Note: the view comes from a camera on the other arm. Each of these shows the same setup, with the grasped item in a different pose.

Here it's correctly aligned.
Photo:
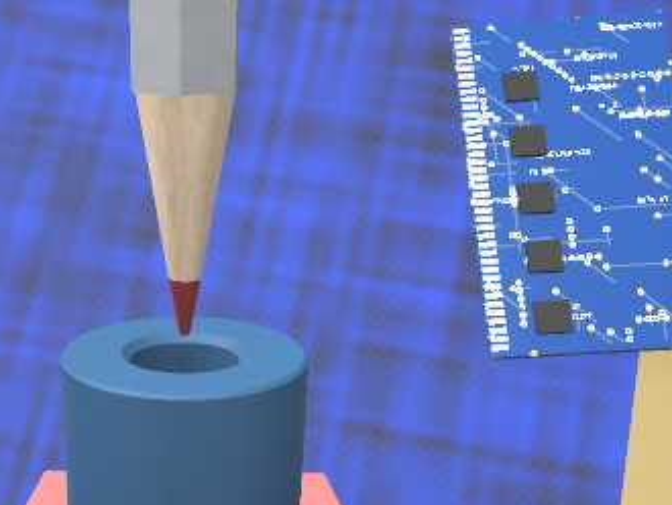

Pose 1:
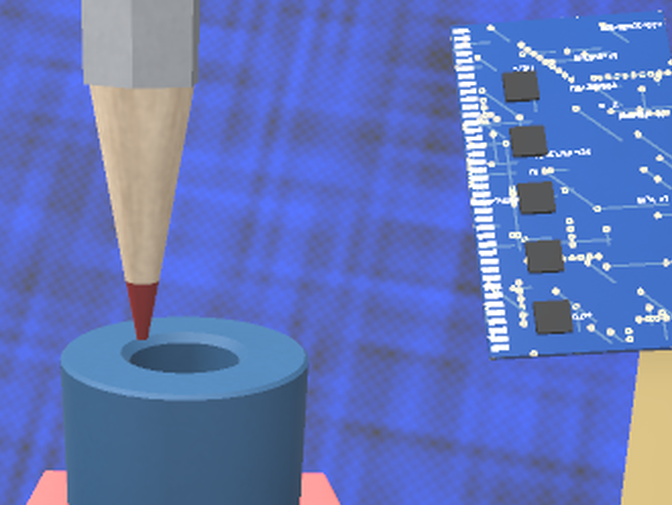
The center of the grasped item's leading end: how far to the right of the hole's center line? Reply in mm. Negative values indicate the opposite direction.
-4
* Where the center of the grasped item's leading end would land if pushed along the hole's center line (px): [142, 366]

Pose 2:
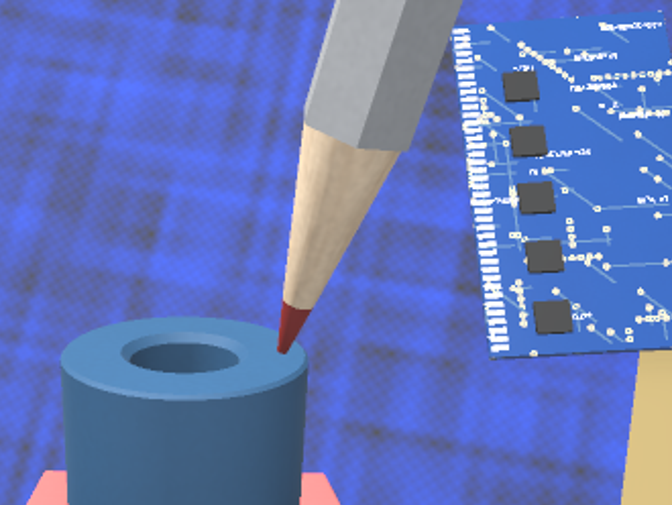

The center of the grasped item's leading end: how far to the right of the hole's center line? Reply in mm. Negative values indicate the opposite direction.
10
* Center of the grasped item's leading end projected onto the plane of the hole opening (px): [282, 354]

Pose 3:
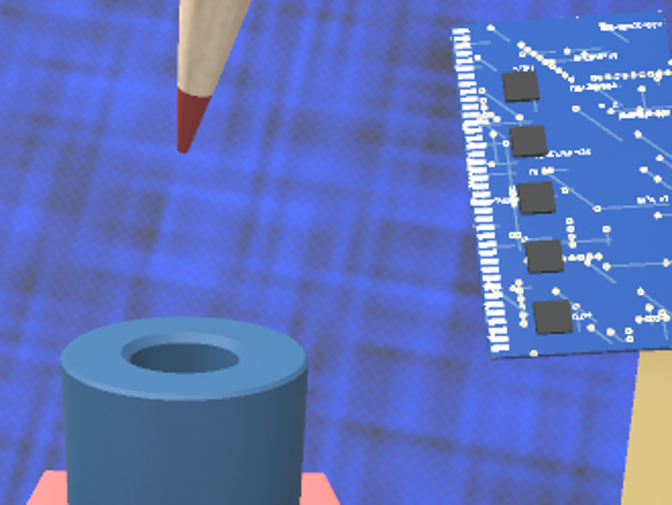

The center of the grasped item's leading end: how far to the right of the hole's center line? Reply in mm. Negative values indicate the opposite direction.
0
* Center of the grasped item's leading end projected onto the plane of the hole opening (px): [182, 358]

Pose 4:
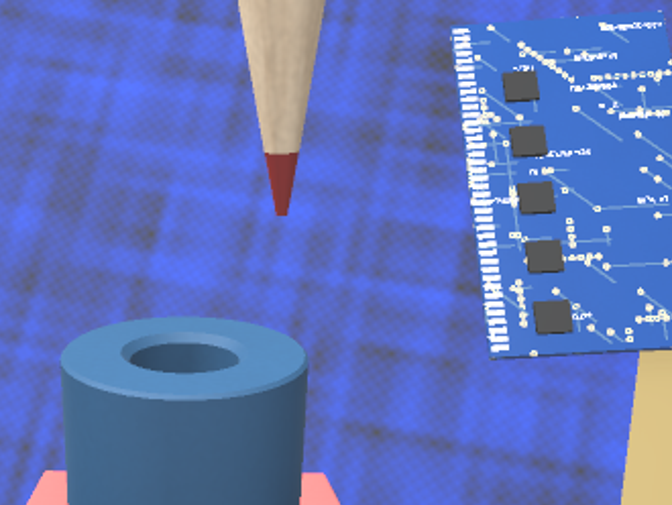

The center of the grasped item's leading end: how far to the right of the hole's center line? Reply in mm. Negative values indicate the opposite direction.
9
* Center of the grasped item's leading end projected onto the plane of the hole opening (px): [275, 359]

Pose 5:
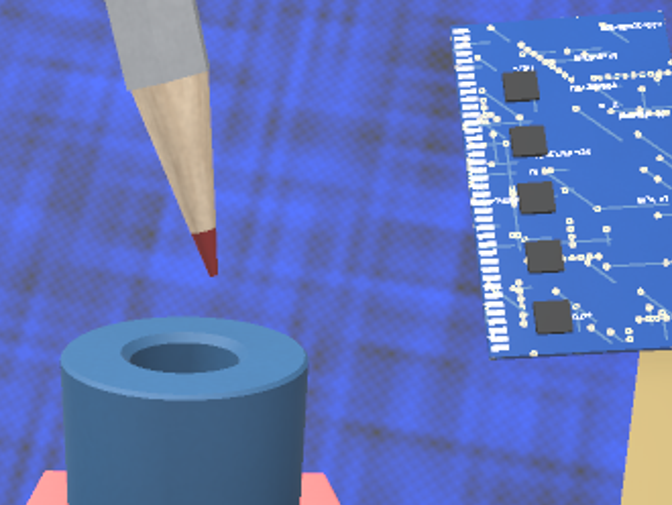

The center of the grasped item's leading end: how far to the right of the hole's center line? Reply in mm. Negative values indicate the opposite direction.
3
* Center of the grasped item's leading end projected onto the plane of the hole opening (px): [213, 286]

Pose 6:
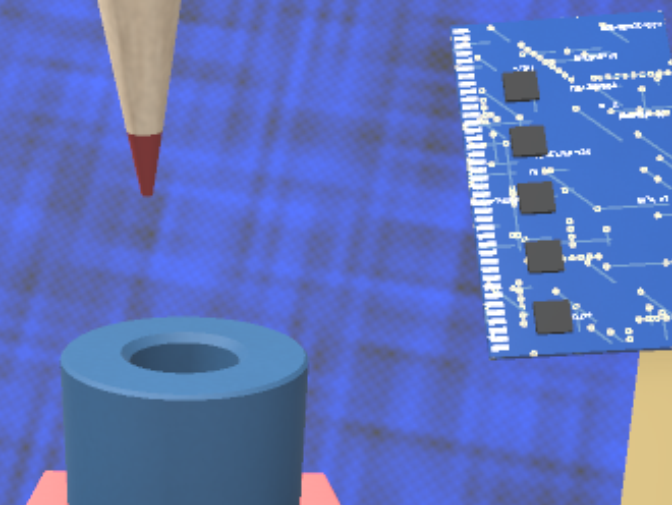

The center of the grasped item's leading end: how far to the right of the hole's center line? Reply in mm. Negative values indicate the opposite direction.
-4
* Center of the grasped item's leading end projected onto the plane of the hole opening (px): [149, 366]

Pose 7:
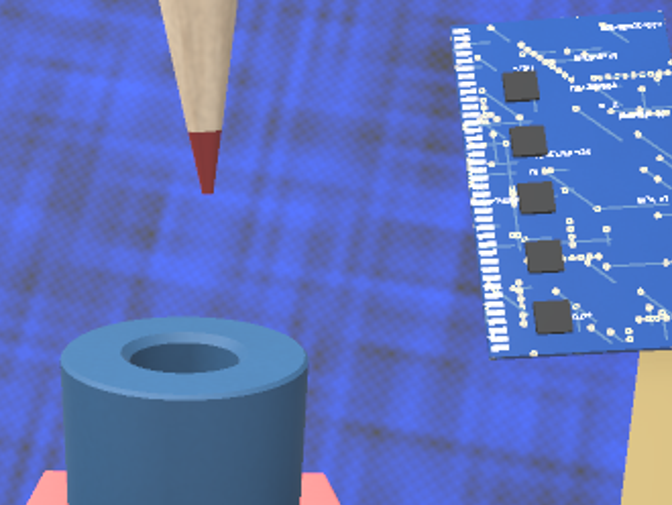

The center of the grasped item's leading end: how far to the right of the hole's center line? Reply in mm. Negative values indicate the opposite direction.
2
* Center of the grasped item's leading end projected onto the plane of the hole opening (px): [205, 350]
